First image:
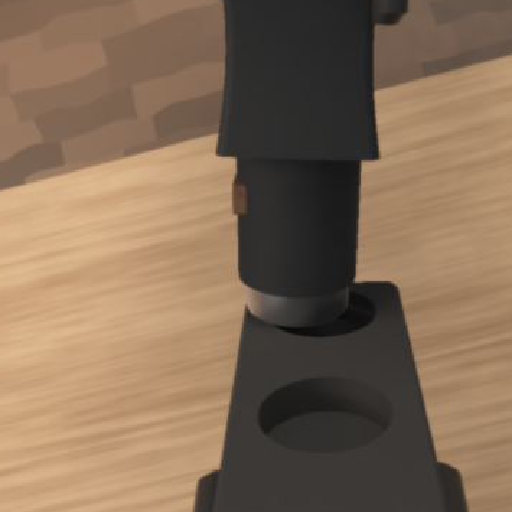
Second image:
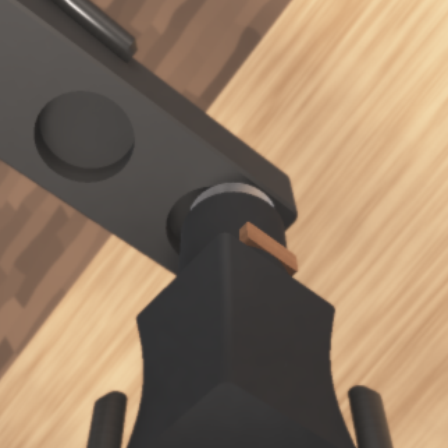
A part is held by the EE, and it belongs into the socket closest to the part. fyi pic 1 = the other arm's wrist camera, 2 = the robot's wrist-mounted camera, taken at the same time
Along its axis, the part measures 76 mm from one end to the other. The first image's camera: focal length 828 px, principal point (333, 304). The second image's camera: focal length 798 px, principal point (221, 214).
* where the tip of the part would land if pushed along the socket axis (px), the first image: (297, 308)
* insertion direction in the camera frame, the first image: [0.02, 0.90, 0.44]
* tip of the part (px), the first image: (297, 305)
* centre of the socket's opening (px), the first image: (322, 311)
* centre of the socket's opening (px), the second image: (212, 227)
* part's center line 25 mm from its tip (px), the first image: (298, 191)
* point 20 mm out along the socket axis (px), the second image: (214, 273)
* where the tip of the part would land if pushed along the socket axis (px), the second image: (232, 217)
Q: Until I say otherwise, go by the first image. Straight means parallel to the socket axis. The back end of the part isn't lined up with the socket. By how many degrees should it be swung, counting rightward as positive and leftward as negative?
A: -3°
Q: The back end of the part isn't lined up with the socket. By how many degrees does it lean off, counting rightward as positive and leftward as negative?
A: +3°
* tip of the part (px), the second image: (232, 218)
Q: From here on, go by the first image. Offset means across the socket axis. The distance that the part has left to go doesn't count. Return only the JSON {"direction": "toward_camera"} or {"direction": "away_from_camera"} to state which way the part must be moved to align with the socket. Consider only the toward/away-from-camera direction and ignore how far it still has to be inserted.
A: {"direction": "toward_camera"}
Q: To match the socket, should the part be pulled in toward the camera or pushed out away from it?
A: Pulled in
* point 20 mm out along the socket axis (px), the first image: (319, 221)
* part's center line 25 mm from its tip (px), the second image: (234, 282)
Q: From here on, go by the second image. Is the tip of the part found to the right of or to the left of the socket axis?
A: right
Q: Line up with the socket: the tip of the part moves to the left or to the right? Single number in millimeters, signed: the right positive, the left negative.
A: -5.0
